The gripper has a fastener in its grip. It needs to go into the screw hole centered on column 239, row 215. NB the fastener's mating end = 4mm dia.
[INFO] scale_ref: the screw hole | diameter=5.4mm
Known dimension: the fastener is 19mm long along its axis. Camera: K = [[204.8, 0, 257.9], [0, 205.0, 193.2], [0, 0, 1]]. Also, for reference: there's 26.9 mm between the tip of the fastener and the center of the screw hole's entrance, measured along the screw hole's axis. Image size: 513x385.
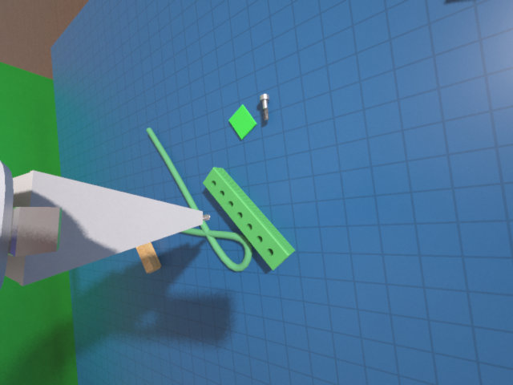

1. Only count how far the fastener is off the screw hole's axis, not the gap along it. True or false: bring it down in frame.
True
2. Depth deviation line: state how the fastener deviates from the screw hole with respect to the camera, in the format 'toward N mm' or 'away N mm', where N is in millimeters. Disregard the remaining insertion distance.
away 7.1 mm
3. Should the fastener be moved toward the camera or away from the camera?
toward the camera
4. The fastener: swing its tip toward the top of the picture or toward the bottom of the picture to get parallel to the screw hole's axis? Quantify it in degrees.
Hard to tell from this view: somewhere between 18 degrees up and 21 degrees down. A closer look or another angle would help.
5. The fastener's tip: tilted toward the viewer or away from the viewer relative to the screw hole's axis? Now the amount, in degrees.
Hard to tell from this view: probably between 41 degrees toward and 7 degrees away. A closer look or another angle would help.
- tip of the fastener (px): (208, 217)
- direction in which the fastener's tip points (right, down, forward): [0.54, -0.01, 0.84]
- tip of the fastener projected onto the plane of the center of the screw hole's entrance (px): (231, 212)
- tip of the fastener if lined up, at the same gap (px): (216, 220)
